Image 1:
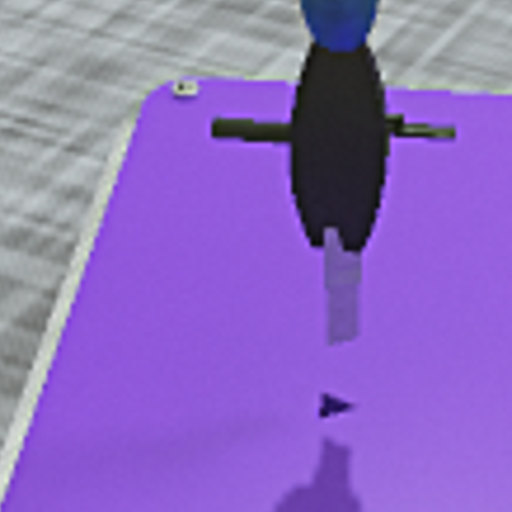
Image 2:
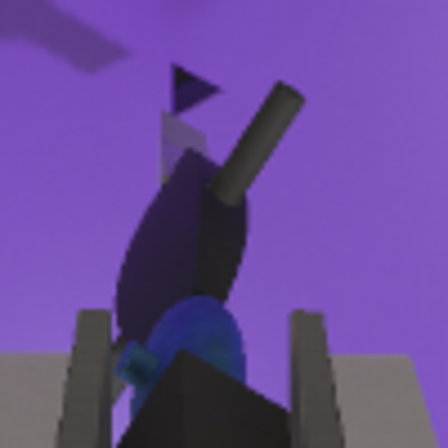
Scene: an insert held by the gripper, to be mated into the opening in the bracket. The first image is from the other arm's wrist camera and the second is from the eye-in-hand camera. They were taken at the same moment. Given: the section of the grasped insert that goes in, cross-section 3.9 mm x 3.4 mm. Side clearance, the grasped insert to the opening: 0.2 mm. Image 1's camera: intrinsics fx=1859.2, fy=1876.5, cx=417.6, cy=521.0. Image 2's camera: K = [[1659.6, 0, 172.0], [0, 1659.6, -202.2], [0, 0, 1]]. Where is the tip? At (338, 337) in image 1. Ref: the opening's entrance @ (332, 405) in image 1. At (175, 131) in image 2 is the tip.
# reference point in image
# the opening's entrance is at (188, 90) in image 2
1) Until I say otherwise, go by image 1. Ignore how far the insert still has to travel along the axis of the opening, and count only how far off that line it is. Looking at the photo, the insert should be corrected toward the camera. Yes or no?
No

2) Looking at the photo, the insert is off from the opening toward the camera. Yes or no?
Yes
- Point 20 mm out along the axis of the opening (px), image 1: (332, 249)
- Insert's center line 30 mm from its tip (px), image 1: (339, 77)
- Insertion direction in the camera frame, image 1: [-0.03, 0.75, 0.66]
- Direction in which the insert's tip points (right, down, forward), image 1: [-0.03, 0.75, 0.66]
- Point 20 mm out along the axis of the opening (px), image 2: (195, 178)
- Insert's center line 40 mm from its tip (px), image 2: (188, 390)
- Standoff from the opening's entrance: 9.7 mm
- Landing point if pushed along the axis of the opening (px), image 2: (173, 92)
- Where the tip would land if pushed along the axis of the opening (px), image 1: (338, 411)
